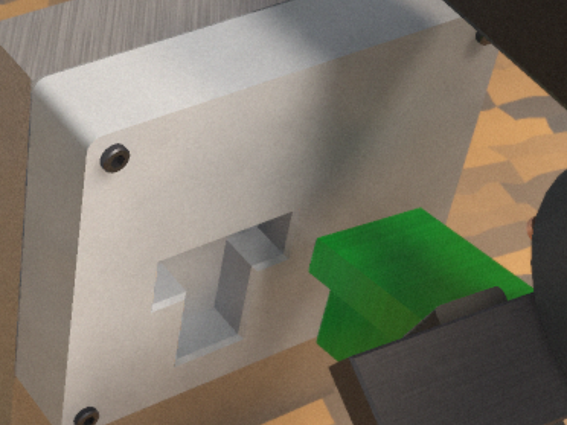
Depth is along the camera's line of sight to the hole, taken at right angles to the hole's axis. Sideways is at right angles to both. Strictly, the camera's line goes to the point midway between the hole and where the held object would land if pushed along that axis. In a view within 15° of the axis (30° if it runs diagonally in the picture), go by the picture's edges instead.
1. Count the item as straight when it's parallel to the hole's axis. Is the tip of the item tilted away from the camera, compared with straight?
Yes
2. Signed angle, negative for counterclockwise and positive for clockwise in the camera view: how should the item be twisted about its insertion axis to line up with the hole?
-9°
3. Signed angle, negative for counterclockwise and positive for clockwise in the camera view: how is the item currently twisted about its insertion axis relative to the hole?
9°
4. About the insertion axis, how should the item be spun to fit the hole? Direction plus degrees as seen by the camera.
CCW 9°
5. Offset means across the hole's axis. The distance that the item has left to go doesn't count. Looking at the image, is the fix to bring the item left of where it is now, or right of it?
The fix is to bring it left.
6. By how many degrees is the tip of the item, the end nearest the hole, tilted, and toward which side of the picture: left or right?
6° to the left
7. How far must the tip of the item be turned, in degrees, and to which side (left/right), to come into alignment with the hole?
6 degrees, right
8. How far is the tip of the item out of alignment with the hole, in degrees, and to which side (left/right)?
6 degrees, left
